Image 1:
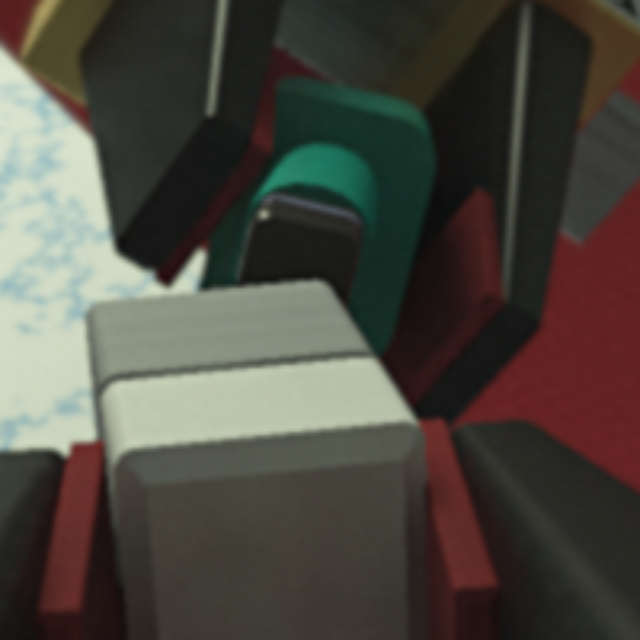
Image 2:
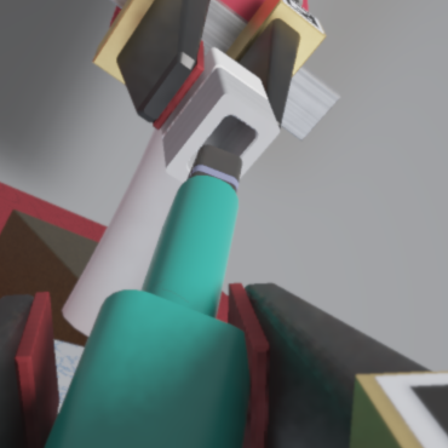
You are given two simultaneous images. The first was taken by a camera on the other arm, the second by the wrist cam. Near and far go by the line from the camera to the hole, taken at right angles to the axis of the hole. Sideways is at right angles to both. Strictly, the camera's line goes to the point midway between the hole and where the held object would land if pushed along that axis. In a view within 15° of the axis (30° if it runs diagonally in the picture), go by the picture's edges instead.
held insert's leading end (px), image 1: [284, 318]
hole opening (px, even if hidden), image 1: [219, 458]
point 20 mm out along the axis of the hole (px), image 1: [187, 361]
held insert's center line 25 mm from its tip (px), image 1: [301, 271]
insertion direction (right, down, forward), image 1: [0.10, 0.38, -0.92]
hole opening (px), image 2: [221, 150]
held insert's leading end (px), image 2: [209, 182]
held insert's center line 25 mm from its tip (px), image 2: [188, 259]
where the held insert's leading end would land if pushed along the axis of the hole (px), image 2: [198, 126]
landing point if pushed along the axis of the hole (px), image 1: [339, 422]
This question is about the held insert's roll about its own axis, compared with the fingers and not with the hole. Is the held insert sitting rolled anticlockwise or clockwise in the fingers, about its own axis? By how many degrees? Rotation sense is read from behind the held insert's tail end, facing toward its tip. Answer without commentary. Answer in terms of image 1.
20.0° clockwise
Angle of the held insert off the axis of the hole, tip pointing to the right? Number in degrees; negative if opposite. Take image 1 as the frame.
-8.1
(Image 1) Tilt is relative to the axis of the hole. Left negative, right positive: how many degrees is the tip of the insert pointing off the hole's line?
-8.1°
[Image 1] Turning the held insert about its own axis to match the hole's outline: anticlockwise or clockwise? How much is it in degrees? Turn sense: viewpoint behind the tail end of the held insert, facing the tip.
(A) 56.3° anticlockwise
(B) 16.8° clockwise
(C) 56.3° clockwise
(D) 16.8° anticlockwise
B
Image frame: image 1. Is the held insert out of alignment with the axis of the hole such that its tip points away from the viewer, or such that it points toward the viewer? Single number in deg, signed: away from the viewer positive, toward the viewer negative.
-10.8
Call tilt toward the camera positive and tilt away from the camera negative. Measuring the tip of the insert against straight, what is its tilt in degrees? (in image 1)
+10.8°
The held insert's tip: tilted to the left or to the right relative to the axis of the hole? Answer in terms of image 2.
right
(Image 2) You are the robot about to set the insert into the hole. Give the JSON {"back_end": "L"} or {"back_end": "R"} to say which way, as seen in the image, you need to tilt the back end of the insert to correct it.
{"back_end": "R"}
